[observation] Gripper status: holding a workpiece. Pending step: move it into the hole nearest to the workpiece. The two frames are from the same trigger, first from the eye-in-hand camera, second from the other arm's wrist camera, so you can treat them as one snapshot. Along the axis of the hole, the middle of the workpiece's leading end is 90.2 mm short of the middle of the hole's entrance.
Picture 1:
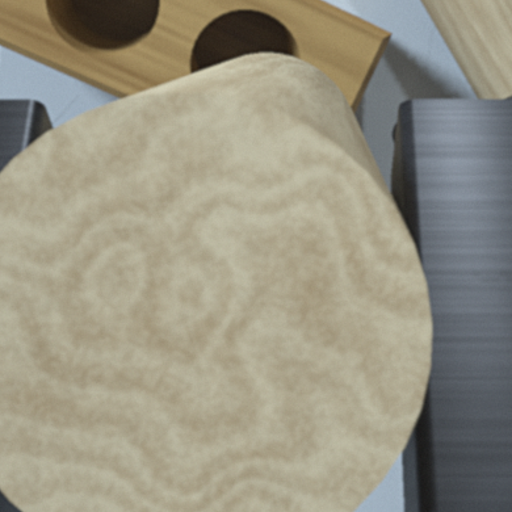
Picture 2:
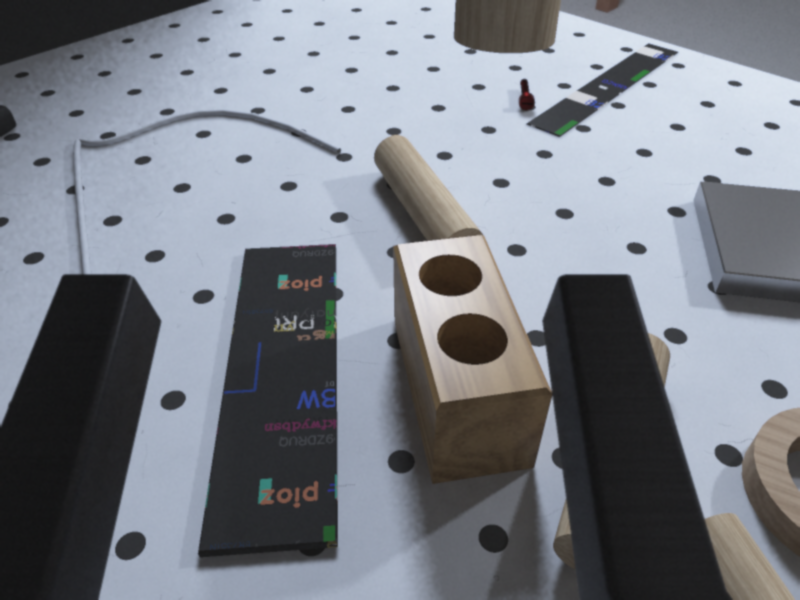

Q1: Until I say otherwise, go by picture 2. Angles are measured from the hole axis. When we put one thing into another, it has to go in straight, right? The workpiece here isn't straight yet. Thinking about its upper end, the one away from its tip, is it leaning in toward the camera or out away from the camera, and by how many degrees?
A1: Out away from the camera, 6 degrees.
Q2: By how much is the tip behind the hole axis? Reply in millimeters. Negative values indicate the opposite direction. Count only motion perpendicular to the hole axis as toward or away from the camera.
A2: +0.1
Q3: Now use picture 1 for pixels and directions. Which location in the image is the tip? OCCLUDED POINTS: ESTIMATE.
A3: [267, 144]
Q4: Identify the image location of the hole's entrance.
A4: [245, 64]
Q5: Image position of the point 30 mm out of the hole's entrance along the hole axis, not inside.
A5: [250, 83]
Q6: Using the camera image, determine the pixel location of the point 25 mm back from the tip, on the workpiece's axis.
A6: [255, 172]
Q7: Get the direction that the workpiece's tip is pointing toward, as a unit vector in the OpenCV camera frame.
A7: [0.00, -0.10, 0.99]
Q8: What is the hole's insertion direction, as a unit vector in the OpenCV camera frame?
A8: [-0.09, -0.17, 0.98]
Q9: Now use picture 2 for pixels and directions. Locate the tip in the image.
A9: [503, 38]
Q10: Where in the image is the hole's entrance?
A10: [472, 338]
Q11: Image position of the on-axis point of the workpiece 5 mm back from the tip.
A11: [506, 12]
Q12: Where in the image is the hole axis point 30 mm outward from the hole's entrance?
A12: [480, 261]
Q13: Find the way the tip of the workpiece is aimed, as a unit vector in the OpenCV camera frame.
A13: [0.00, 0.80, 0.60]
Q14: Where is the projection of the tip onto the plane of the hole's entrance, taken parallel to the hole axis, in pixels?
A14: [472, 337]
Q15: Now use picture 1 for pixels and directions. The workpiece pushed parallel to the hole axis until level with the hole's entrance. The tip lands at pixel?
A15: [246, 64]
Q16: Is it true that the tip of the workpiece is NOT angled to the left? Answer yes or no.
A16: yes
